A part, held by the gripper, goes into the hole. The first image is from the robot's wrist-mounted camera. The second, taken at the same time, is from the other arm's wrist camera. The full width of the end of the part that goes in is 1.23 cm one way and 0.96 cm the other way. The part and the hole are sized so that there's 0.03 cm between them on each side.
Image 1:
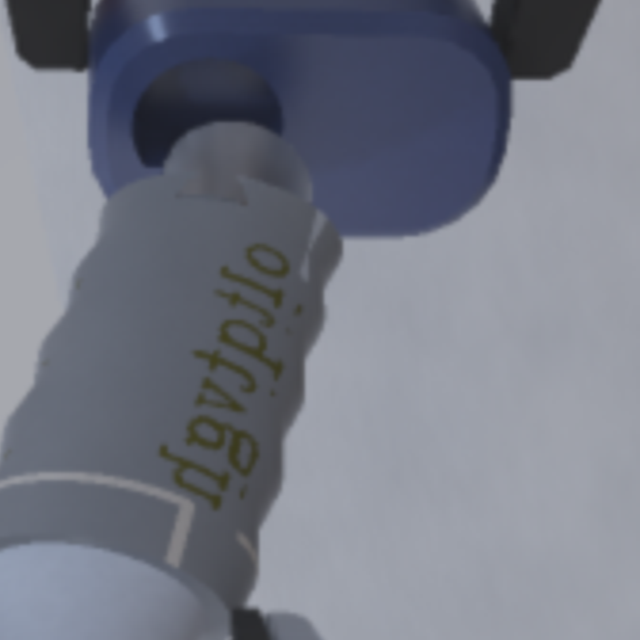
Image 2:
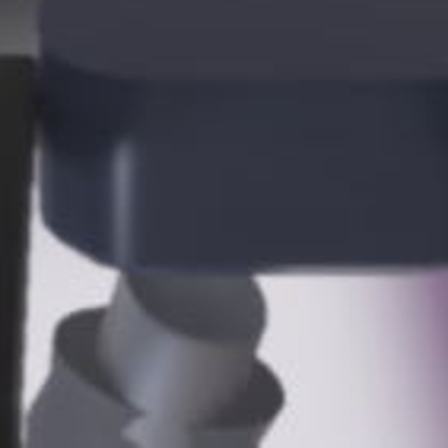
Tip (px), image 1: (238, 181)
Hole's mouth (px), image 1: (207, 128)
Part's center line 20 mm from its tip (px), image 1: (184, 336)
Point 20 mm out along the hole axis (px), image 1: (222, 245)
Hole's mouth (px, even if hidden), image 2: (168, 215)
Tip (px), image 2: (196, 288)
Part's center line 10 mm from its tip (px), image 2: (161, 387)
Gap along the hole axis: 7.0 mm
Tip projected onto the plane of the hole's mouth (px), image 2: (196, 206)
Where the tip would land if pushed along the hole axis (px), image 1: (233, 143)
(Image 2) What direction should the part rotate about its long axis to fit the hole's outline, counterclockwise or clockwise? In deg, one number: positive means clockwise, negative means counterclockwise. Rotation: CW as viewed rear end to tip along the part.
3
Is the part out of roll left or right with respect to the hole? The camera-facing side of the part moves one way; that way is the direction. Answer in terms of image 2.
Left
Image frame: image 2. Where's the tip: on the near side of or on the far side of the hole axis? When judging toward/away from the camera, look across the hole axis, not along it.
Far side
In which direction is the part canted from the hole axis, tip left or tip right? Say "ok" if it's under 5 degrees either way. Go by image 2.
Right
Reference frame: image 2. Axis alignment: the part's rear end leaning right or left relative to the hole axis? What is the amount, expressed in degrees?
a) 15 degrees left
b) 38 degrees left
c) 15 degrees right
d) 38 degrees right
a
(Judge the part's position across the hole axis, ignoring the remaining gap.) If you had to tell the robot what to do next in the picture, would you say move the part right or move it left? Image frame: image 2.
I'd say move it left.
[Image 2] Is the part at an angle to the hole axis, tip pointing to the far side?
No
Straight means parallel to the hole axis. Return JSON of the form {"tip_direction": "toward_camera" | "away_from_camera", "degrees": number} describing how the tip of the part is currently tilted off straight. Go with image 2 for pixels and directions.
{"tip_direction": "toward_camera", "degrees": 8}
